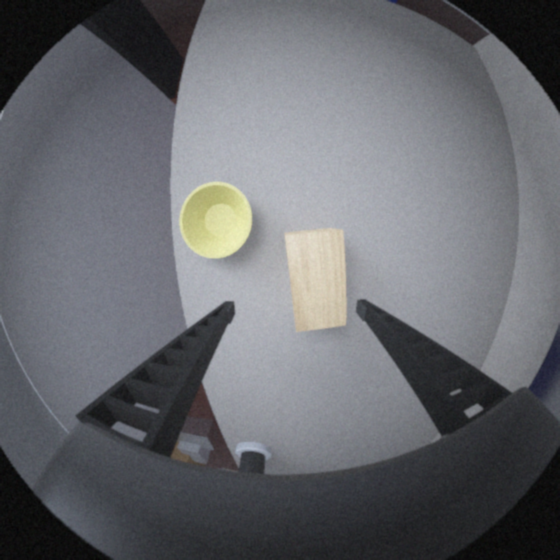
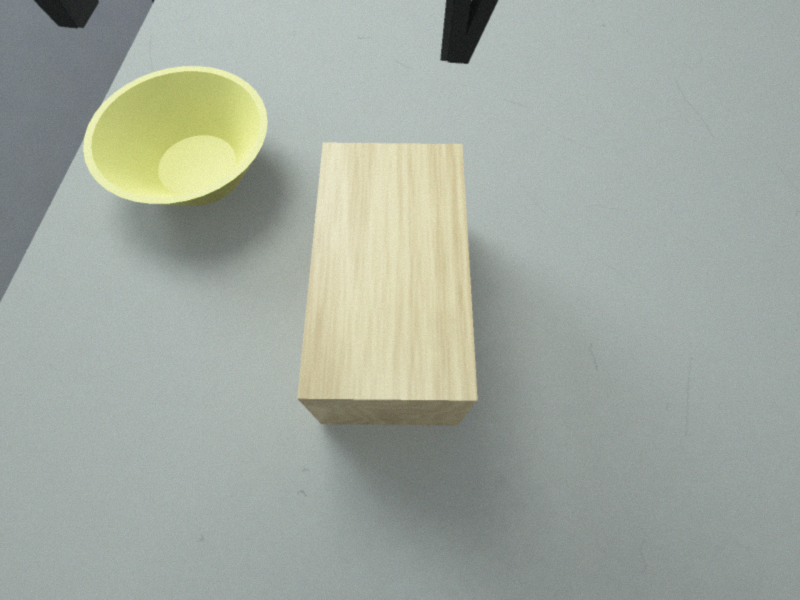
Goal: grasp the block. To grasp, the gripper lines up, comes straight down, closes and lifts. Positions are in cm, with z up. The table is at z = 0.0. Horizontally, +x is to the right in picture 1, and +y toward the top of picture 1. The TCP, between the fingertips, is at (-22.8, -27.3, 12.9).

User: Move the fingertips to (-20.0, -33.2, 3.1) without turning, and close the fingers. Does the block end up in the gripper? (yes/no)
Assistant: yes

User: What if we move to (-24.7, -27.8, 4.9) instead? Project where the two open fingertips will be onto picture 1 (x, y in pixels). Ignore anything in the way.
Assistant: (234, 279) and (311, 279)

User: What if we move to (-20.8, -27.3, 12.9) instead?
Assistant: (264, 307) and (381, 304)

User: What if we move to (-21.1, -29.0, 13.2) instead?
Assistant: (261, 332) and (375, 328)

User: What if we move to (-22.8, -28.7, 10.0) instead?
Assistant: (244, 308) and (342, 307)
